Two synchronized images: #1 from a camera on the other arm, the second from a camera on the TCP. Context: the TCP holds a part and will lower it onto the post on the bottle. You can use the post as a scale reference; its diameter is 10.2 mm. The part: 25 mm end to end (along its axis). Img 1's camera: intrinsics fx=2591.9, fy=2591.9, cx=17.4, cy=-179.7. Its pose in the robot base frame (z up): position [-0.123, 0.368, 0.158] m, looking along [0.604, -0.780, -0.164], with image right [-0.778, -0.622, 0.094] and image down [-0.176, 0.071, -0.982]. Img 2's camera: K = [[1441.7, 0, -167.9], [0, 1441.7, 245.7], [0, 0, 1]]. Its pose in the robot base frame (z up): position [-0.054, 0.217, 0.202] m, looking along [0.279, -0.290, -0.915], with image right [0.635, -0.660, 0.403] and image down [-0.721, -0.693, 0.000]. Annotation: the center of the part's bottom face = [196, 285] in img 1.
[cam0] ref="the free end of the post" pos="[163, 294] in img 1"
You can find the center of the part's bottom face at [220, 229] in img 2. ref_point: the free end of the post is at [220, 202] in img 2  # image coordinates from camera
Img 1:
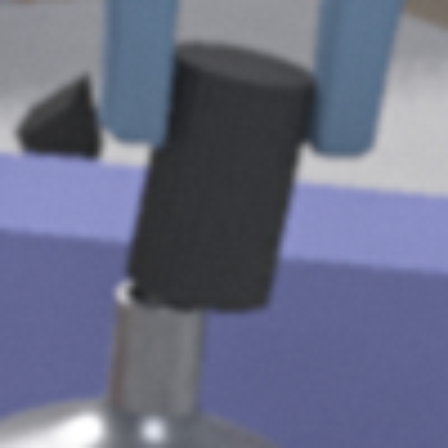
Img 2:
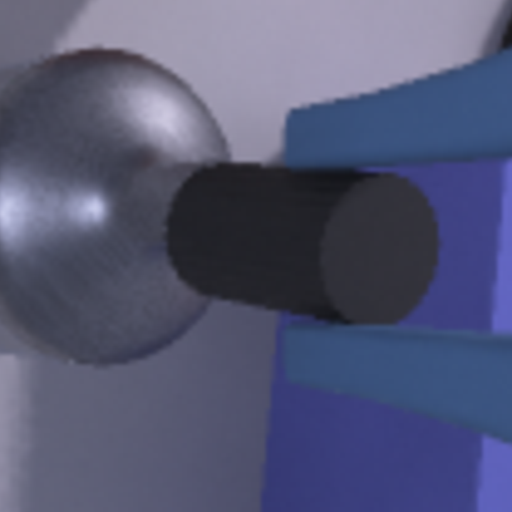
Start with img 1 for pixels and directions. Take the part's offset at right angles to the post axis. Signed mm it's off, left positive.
-3.5 mm
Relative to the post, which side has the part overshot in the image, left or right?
Right
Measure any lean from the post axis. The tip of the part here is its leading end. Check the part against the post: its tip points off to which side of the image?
Left
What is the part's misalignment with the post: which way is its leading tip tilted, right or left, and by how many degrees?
Left, 6 degrees
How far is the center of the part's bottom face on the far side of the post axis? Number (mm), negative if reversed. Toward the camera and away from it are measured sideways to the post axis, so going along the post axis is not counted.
-0.8
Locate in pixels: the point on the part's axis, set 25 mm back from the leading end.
[243, 67]
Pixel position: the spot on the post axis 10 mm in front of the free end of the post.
[172, 207]
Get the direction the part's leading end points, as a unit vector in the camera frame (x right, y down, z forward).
[-0.19, 0.97, 0.15]
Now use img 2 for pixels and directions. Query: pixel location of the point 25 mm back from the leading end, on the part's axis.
[378, 251]
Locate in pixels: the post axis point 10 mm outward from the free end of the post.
[277, 199]
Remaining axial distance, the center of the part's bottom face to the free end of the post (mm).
1.8 mm
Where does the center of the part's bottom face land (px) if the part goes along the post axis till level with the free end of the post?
[210, 229]
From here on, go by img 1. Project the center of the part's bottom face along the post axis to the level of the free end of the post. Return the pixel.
[195, 301]
